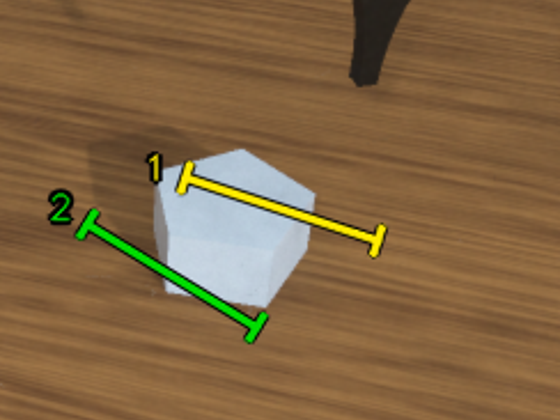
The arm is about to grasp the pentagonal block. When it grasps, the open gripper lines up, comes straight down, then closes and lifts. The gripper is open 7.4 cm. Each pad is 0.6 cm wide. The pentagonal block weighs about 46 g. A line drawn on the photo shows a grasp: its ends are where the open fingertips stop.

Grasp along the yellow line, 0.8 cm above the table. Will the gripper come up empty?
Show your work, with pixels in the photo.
Open fingertips: [185, 177] and [377, 240]
Way in: clear.
The fingers overlap it by 1.7 cm from their tips.
They meet a corner or a slope.
That's too steep for friction to hold.
Answer: Yes.
